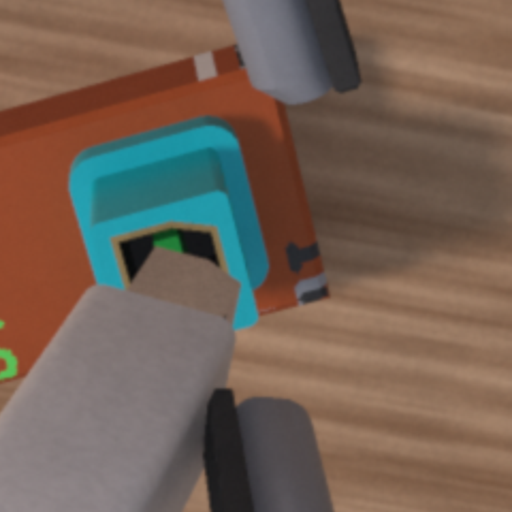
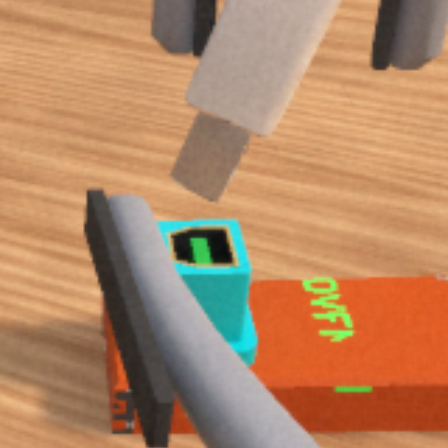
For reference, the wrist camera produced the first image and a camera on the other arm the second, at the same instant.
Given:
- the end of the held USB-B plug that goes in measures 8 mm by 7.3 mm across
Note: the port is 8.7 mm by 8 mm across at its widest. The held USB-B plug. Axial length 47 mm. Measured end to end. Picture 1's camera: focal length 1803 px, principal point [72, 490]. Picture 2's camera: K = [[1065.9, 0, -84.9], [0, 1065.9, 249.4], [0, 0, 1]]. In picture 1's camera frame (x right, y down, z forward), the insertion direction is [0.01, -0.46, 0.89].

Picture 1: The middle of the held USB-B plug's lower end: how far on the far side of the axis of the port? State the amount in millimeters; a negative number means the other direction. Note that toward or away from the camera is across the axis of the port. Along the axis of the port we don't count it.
-2.7
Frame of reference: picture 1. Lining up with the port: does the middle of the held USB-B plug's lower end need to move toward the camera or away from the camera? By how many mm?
away, 2.7 mm
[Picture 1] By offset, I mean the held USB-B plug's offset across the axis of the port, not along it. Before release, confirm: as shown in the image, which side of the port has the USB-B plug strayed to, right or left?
Right
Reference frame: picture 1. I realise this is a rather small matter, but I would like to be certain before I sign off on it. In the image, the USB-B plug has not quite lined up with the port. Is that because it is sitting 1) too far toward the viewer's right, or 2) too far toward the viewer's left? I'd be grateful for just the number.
1
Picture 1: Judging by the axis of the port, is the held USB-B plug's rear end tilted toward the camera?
no
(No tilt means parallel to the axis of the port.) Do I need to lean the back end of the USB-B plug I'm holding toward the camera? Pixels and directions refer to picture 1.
Yes.
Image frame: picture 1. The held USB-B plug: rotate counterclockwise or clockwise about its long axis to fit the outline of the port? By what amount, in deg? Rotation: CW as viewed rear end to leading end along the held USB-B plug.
counterclockwise, 24.7°
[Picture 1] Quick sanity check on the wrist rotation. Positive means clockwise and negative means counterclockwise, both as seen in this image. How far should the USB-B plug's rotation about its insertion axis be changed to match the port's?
-24.7°
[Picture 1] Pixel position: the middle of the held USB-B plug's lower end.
[192, 300]
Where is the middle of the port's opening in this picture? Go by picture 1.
[175, 275]
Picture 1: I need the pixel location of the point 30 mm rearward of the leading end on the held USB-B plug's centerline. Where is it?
[76, 497]
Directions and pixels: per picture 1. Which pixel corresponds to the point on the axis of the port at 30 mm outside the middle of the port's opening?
[191, 420]
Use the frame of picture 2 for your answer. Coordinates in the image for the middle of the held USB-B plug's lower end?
[199, 180]
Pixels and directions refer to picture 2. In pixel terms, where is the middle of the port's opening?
[201, 246]
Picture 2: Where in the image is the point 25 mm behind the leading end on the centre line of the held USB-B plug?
[278, 14]
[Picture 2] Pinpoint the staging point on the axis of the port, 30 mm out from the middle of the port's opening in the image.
[217, 60]
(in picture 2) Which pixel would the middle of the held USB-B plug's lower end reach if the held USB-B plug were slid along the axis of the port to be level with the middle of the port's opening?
[193, 257]
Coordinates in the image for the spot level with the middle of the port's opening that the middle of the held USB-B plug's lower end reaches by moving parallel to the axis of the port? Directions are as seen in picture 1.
[185, 245]
